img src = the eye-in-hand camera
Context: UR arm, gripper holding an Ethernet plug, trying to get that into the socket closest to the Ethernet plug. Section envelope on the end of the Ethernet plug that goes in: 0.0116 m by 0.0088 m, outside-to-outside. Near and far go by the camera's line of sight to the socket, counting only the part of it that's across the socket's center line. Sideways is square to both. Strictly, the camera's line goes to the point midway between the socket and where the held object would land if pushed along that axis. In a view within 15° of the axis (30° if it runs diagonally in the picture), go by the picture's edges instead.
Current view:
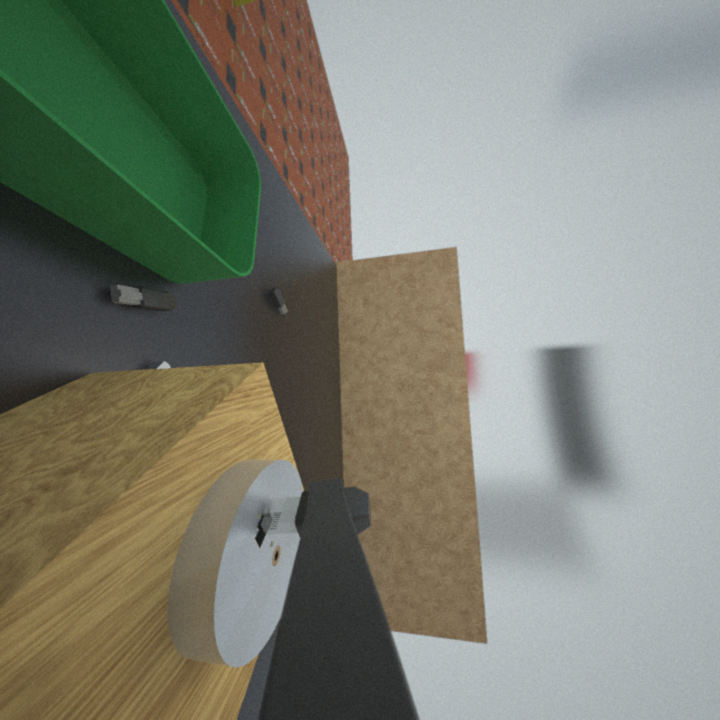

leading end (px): x=267, y=516
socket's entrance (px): x=264, y=528
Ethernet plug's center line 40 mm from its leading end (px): x=359, y=510
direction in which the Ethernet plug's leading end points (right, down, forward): [-0.99, 0.12, 0.08]
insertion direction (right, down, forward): [-0.98, 0.06, 0.18]
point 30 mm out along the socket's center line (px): x=331, y=533

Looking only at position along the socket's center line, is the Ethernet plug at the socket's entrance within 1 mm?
yes
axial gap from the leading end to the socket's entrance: 1 mm
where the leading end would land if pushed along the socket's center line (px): x=266, y=516
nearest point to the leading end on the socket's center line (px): x=265, y=528
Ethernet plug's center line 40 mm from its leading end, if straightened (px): x=358, y=521

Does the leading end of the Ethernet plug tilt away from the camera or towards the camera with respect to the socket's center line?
towards

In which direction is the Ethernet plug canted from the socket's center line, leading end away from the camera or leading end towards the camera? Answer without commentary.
towards

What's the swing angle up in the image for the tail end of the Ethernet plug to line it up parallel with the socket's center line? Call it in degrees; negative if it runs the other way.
-6.0

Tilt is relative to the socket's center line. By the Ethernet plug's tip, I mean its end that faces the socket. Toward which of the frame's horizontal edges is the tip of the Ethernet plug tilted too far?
Toward the bottom edge

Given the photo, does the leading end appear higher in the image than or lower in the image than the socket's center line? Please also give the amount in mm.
higher, 5 mm
